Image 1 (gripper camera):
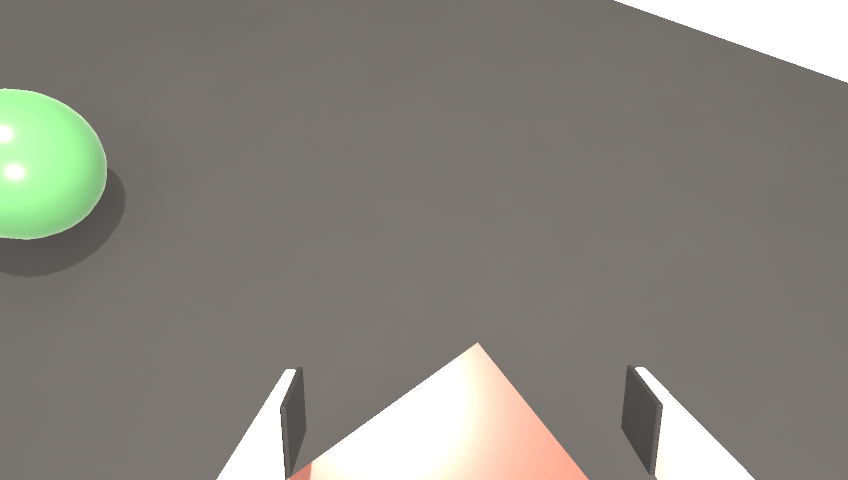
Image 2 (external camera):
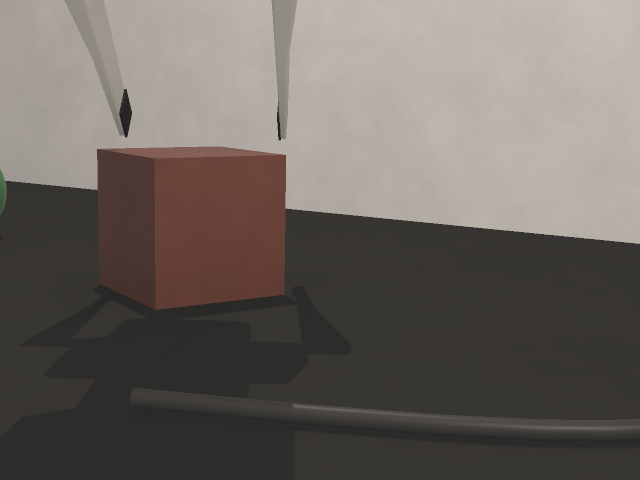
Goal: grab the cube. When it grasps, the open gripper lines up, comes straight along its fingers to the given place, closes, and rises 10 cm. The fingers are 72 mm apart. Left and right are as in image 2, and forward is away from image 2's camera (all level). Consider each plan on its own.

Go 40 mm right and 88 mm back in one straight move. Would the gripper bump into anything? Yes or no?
No

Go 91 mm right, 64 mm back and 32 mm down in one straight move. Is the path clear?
No

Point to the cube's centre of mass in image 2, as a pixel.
[189, 221]
